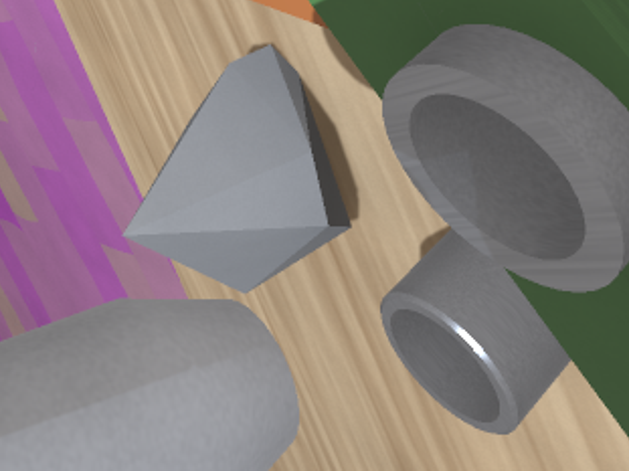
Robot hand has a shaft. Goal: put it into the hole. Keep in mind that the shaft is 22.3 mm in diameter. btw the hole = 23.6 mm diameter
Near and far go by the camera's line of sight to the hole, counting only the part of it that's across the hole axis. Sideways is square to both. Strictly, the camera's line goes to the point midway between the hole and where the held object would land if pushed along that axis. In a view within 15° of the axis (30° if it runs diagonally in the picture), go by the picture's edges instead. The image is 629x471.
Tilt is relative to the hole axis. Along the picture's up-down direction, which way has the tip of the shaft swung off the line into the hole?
Downward
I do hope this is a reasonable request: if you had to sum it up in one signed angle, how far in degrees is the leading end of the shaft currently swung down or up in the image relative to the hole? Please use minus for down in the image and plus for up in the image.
-15°
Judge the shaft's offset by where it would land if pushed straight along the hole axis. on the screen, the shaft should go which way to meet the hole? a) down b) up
a
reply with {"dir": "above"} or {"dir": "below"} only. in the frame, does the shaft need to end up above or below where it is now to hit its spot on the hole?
{"dir": "below"}
